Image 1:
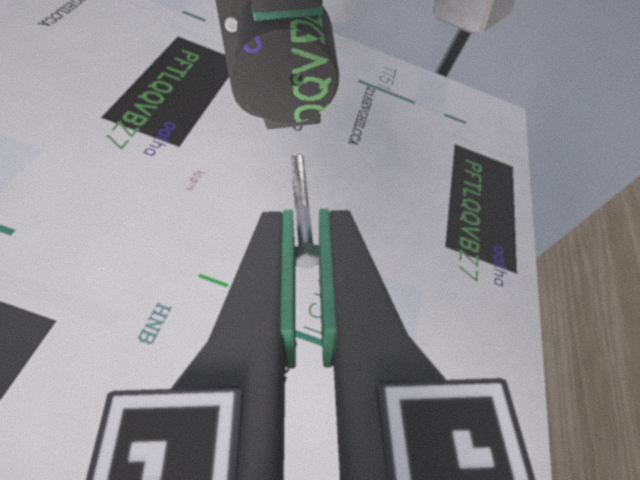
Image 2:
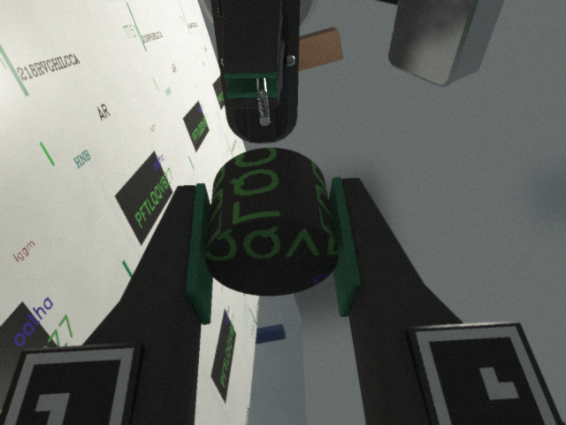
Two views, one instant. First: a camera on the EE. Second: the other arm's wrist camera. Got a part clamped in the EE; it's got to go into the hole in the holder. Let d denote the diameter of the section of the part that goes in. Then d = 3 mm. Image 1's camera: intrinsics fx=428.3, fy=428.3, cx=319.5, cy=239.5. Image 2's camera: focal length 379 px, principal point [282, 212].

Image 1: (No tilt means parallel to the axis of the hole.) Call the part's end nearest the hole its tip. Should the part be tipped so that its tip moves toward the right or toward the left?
Its tip should move toward the right.

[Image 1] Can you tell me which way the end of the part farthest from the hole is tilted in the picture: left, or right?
Right

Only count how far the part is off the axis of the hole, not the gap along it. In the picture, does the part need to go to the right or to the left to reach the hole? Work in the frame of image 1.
It needs to go to the right.

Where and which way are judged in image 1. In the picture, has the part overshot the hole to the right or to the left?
It has overshot to the left.

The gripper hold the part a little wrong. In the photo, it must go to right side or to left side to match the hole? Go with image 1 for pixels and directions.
Right side

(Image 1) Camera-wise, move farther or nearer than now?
Nearer

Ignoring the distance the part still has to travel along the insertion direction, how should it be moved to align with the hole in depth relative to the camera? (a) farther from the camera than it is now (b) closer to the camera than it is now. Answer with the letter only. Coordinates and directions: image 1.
b

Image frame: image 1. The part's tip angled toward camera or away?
toward

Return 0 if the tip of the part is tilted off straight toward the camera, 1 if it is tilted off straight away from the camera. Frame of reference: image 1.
0
